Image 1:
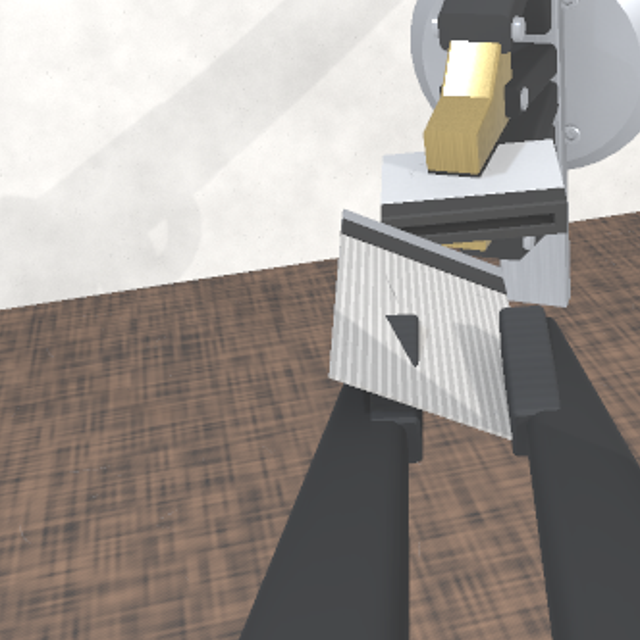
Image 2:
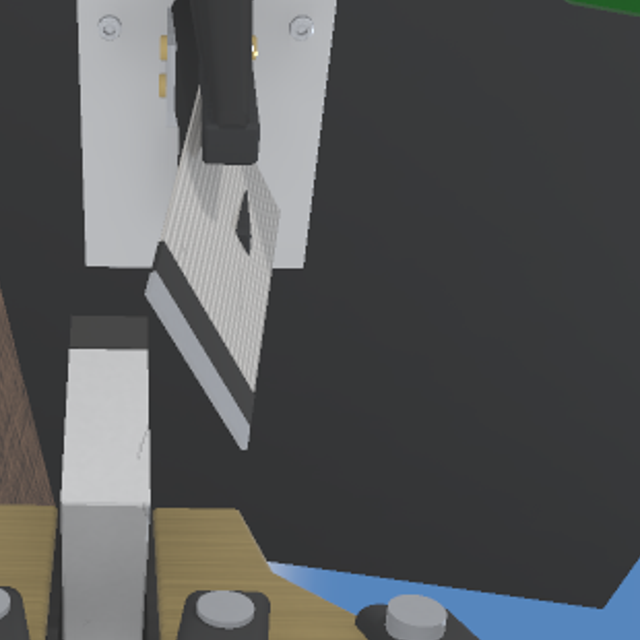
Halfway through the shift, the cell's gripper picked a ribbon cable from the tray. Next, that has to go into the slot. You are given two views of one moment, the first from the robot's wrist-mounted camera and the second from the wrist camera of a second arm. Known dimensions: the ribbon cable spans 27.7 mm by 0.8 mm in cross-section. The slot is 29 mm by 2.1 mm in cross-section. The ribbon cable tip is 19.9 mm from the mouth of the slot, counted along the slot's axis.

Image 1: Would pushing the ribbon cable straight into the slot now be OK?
Not yet. Tilt the ribbon cable's back end 2.1° left and 10.0° away from the camera, pivoting on its tip. Turn it 29.2° counterclockwise, as seen from its back end. Move the ribbon cable 9 mm right and 11 mm away from the camera. Then guide it straight in.

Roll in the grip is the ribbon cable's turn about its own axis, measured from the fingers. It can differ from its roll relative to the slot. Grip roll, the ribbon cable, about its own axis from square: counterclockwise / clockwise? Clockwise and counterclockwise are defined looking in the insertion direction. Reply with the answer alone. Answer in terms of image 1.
clockwise
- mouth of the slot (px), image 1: (474, 226)
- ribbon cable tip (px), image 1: (422, 240)
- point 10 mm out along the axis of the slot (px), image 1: (477, 257)
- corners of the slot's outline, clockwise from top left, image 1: (395, 228), (553, 214), (554, 224), (396, 238)
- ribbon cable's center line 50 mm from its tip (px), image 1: (438, 405)
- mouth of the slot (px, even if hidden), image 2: (106, 439)
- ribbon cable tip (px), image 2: (198, 375)
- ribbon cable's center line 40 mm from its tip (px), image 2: (235, 186)
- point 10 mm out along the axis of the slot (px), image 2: (108, 375)
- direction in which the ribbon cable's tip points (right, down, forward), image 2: [-0.19, 0.70, -0.69]
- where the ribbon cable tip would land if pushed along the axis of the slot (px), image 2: (206, 497)
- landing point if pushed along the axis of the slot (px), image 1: (421, 179)

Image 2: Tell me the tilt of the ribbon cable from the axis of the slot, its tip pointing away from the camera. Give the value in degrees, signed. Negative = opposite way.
1.8

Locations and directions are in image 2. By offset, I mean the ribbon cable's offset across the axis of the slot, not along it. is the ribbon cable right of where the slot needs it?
yes

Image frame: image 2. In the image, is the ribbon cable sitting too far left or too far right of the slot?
Right
